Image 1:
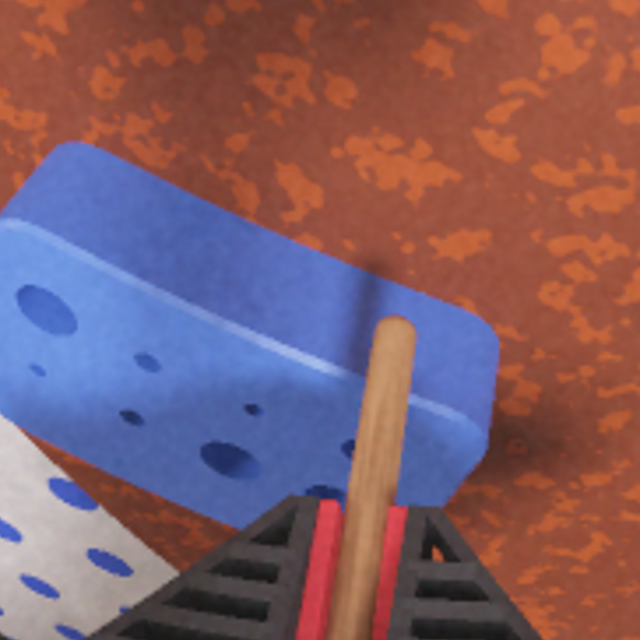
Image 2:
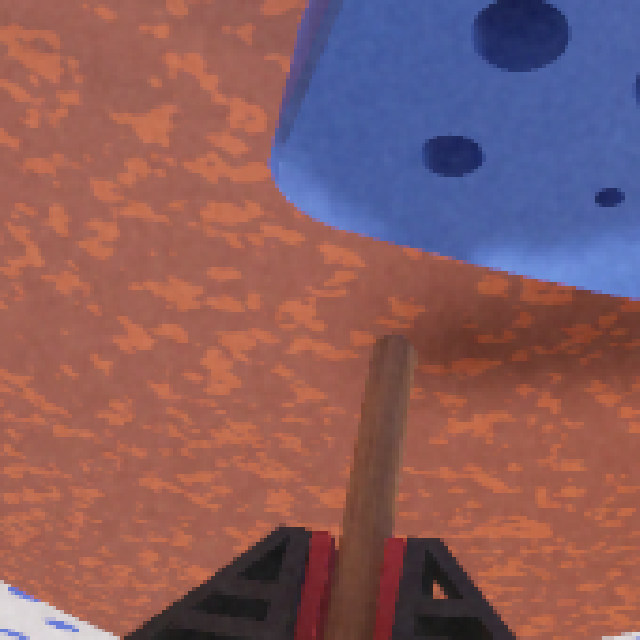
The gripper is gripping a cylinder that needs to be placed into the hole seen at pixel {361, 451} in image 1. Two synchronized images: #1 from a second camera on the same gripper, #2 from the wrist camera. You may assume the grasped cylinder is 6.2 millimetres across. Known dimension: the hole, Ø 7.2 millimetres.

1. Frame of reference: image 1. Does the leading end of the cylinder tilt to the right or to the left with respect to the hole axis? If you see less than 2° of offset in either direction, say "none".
Left
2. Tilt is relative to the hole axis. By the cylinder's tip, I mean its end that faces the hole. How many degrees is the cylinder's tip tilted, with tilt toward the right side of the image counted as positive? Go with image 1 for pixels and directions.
-4°
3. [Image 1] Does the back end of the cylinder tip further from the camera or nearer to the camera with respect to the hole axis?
Further
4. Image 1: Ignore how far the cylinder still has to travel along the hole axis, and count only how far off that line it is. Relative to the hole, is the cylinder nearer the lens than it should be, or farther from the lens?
Nearer
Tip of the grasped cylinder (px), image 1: (398, 319)
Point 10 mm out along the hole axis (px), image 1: (349, 496)
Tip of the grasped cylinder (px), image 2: (396, 339)
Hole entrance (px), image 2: (451, 156)
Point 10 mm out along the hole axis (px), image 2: (448, 224)
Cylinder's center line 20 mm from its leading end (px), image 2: (378, 457)
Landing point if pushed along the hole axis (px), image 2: (396, 332)
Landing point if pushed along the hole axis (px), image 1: (399, 314)
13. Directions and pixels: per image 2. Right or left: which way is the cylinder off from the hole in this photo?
It's off to the left.
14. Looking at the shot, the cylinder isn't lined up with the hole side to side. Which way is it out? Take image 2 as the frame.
Left
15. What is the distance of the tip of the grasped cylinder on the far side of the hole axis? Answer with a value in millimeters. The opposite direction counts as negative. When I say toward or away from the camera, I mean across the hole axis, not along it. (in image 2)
38.3
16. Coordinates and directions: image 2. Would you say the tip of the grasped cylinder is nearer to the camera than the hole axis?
No
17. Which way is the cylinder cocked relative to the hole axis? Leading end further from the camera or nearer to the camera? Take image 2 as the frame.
Further
